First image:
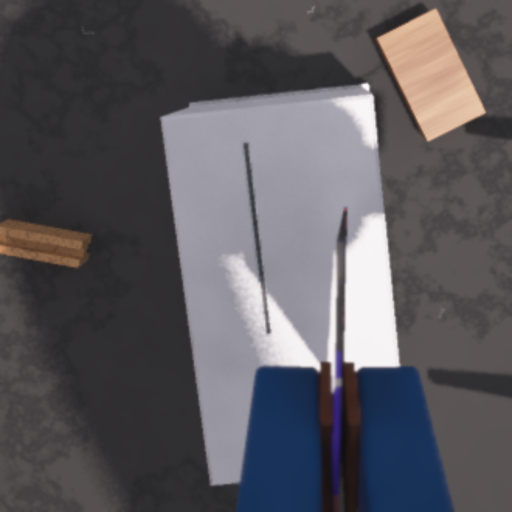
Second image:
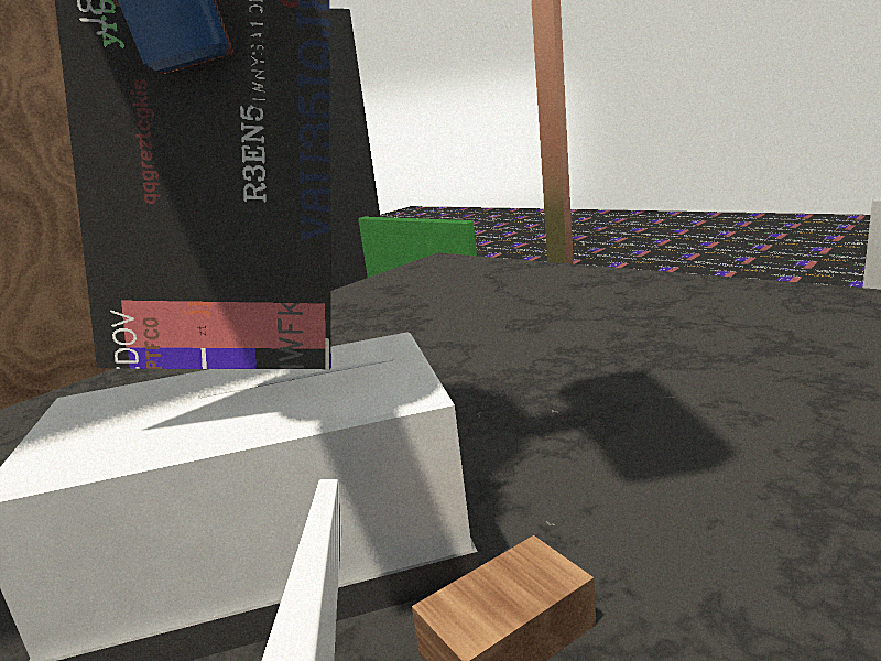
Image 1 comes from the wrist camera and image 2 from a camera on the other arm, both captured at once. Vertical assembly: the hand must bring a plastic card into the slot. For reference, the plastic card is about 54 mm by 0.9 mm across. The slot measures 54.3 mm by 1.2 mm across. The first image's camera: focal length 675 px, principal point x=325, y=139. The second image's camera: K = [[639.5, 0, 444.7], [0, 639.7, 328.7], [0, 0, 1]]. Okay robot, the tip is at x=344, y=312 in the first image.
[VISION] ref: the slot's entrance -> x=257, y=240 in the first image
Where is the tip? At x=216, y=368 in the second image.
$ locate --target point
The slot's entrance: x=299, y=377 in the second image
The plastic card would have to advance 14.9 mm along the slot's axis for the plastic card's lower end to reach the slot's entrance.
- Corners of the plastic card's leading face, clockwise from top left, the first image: x=344, y=212, x=347, y=212, x=344, y=414, x=340, y=414
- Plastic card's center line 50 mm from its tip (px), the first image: x=340, y=370
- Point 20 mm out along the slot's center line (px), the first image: x=248, y=262
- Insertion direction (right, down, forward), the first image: [0.01, -0.12, 0.99]
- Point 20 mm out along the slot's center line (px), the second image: x=285, y=310
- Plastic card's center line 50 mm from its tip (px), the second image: x=204, y=152
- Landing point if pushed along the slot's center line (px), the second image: x=230, y=423
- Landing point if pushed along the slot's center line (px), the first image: x=343, y=292
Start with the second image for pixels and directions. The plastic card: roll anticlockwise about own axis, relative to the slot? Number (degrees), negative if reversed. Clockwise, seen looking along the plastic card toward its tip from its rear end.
-7
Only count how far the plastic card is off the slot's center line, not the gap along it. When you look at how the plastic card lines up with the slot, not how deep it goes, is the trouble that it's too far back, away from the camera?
No
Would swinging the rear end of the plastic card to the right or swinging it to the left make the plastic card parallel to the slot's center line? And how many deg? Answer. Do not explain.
Left, 10 deg
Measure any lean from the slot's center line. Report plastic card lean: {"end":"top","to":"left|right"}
{"end":"top","to":"right"}
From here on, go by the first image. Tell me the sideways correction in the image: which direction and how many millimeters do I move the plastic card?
Left, 25.7 mm
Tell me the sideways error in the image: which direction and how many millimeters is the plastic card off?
Right, 25.7 mm
